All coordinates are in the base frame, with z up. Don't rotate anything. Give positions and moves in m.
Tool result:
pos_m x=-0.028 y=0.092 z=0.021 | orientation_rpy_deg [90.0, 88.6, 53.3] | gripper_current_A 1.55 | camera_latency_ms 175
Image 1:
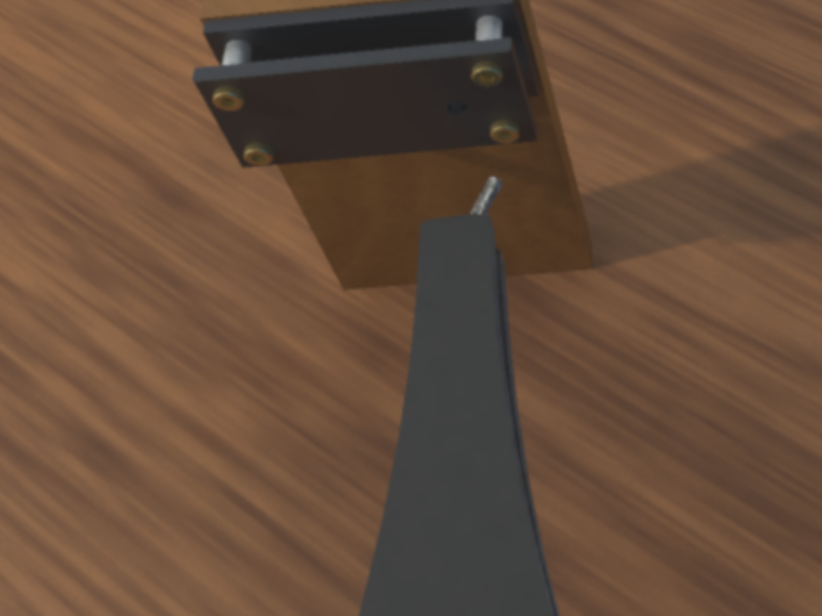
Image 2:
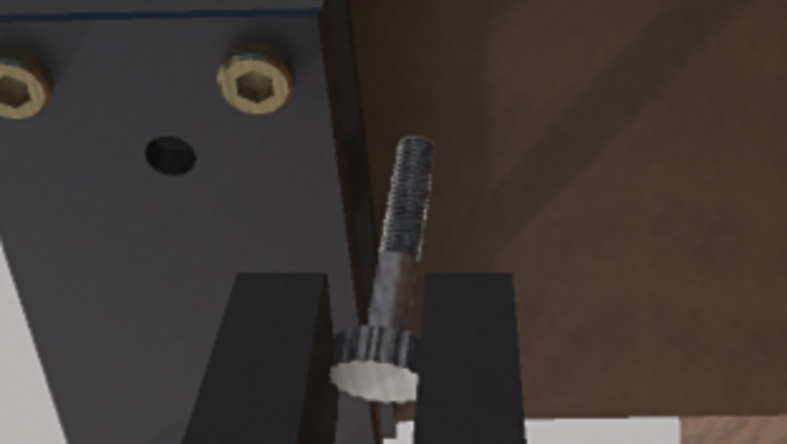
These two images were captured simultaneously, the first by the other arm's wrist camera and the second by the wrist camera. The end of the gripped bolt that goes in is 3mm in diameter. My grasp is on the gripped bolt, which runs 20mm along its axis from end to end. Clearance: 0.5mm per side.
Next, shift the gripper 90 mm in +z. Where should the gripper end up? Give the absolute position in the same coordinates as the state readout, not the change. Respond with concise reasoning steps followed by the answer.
Now at x=-0.028 y=0.092 z=0.021
Move by x=0.000 y=0.000 z=0.090
x: -0.028 + 0.000 = -0.028
y: 0.092 + 0.000 = 0.092
z: 0.021 + 0.090 = 0.111
Answer: x=-0.028 y=0.092 z=0.111
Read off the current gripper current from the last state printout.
1.55 A
